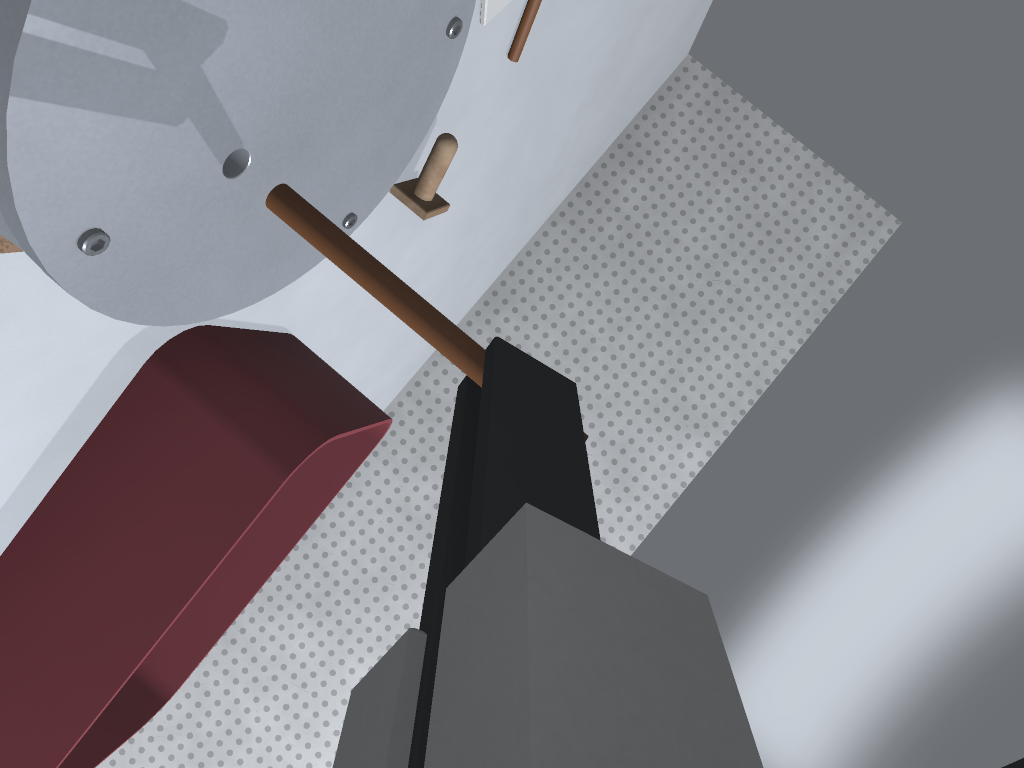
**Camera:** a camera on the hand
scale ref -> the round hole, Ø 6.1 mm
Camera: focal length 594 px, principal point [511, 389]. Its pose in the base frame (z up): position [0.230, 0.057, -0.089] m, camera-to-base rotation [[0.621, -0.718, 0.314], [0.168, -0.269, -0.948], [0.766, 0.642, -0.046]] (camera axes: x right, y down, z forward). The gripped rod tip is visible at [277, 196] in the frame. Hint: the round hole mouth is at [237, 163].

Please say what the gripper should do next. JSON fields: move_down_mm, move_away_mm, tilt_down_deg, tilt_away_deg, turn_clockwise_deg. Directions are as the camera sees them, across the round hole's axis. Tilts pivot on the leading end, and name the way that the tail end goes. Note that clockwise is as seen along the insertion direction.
{"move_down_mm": 0.2, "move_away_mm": 0.1, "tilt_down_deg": 0, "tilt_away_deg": 0, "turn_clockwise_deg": 0}
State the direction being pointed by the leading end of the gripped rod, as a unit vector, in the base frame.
[0.00, 0.00, -1.00]
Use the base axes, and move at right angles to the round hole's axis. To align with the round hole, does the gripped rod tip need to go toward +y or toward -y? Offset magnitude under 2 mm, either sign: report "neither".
neither
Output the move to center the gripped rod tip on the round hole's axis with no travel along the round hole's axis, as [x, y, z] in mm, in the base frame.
[-0.1, -0.2, 0.0]
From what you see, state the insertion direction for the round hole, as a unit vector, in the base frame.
[0.00, 0.00, -1.00]
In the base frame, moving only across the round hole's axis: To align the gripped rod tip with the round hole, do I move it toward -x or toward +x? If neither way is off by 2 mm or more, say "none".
none
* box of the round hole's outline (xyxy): [223, 149, 250, 178]
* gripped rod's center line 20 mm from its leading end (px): [361, 266]
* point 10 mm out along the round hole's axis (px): [278, 198]
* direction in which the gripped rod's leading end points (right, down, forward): [-0.77, -0.64, 0.05]
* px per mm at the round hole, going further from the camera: 3.6
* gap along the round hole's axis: 10 mm
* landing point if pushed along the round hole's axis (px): [237, 162]
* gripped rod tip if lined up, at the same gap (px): [277, 197]
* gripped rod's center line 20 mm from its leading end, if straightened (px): [361, 266]
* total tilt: 0 degrees
